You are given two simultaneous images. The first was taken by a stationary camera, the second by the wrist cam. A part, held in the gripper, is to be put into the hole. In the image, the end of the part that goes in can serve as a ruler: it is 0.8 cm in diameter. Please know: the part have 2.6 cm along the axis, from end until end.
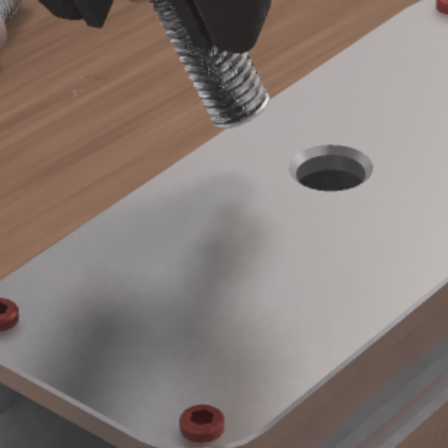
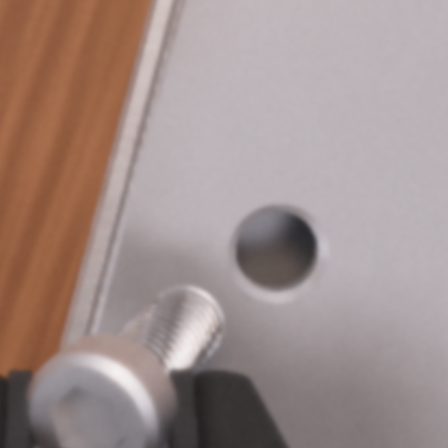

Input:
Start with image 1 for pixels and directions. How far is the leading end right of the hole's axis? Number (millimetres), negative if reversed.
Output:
-11.2
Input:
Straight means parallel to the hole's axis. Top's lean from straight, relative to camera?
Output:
4° away from the camera.
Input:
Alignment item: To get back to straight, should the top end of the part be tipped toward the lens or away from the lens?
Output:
The top end should be tipped 4° toward the lens.
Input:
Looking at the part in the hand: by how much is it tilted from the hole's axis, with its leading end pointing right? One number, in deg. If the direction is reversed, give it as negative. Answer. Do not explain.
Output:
+24
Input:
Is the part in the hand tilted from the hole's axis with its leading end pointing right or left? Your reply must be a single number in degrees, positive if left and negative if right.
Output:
-24
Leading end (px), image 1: [242, 111]
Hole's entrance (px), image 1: [330, 167]
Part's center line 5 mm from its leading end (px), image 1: [225, 78]
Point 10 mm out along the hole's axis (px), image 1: [331, 100]
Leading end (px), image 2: [189, 320]
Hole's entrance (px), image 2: [278, 253]
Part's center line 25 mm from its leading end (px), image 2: [91, 419]
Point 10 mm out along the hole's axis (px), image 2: [290, 275]
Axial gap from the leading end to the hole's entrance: 8.8 mm
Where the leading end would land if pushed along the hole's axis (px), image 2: [183, 299]
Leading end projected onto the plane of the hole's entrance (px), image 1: [243, 170]
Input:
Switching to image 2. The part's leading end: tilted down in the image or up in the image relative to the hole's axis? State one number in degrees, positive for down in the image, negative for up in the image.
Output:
-6
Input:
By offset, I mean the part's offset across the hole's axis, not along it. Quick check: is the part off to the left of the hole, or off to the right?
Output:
It's off to the left.
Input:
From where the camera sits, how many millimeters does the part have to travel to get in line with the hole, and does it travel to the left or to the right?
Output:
10.0 mm, to the right
